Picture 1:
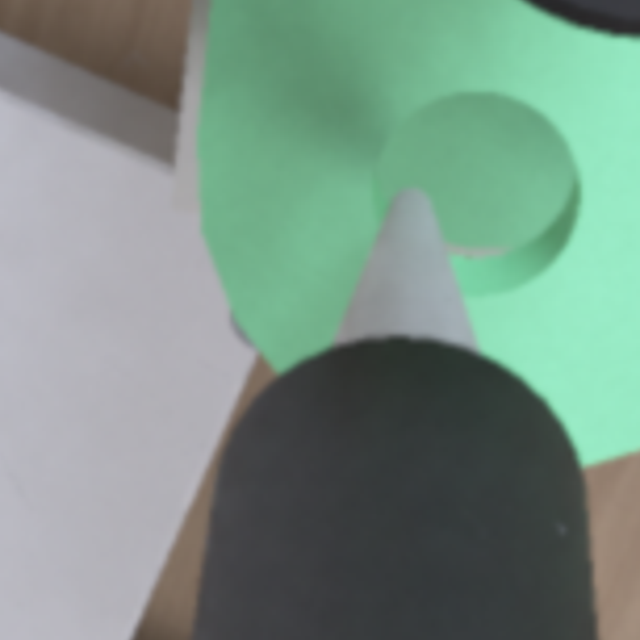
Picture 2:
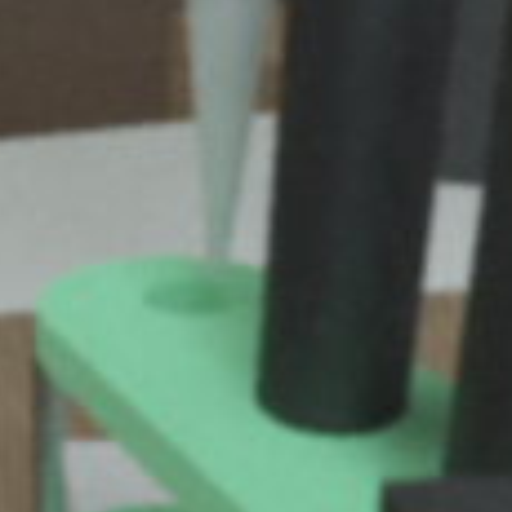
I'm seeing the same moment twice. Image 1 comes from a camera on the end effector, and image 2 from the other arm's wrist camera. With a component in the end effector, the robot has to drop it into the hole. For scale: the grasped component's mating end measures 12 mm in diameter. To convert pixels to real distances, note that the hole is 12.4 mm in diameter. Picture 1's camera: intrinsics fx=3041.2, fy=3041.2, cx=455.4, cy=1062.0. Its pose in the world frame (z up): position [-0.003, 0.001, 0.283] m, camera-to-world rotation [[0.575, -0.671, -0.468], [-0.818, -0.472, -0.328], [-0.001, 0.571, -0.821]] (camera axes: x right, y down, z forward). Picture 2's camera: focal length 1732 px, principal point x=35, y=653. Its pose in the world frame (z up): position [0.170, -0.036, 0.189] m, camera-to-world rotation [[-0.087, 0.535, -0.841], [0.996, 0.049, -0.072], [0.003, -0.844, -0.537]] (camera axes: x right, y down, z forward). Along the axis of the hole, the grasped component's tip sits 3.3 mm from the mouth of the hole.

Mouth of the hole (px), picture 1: x=476, y=195
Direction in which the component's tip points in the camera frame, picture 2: [0.01, 0.85, 0.53]
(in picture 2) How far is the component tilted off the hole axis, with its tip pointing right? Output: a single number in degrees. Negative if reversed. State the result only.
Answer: 1
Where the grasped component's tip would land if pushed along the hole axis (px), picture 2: x=214, y=294
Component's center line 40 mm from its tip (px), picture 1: x=400, y=506
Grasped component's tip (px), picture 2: x=216, y=271
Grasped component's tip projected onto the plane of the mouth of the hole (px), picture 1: x=411, y=188
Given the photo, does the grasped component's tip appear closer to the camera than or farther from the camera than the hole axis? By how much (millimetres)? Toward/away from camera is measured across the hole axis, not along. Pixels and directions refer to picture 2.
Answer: Farther, 2 mm
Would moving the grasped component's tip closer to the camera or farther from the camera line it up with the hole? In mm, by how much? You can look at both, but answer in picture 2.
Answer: Closer, 2 mm
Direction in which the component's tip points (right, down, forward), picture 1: [0.00, -0.58, 0.81]
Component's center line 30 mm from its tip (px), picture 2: x=227, y=39
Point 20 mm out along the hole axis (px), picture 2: x=197, y=150
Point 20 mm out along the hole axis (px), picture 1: x=478, y=320
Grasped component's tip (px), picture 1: x=410, y=207
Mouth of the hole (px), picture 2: x=189, y=298
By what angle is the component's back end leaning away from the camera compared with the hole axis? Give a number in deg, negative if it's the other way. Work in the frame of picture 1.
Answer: 1
